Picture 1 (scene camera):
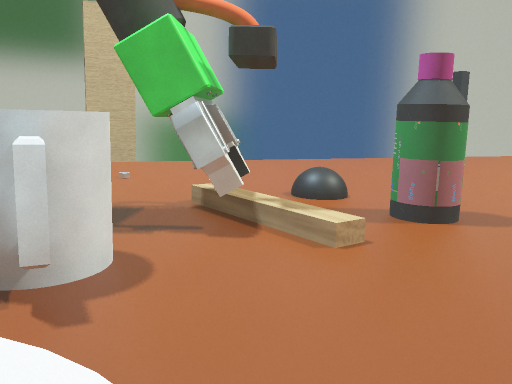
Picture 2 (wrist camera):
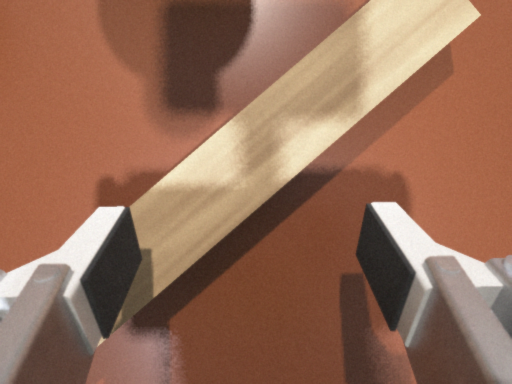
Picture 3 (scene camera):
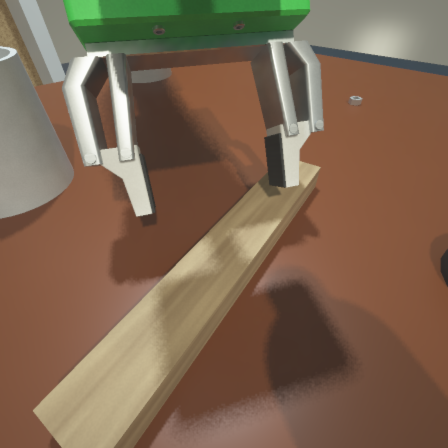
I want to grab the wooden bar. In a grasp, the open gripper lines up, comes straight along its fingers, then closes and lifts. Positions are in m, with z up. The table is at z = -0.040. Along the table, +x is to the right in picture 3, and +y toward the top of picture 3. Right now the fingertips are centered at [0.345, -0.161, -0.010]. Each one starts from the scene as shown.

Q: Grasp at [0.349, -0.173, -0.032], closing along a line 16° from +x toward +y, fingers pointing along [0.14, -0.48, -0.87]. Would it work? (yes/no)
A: no

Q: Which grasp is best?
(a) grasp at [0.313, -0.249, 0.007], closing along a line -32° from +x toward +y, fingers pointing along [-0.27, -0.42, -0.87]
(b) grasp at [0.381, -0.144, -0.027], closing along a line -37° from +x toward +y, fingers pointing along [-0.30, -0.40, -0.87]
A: (b)

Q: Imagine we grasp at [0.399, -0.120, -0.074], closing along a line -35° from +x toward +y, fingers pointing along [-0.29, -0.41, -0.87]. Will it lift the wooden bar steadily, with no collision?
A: No.

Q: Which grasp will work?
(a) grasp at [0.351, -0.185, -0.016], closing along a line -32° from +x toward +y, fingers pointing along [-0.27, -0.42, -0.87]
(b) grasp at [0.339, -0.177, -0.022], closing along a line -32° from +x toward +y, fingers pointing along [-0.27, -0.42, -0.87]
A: (b)

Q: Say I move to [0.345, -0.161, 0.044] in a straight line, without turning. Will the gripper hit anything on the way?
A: No.

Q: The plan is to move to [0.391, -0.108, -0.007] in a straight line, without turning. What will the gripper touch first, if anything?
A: Nothing
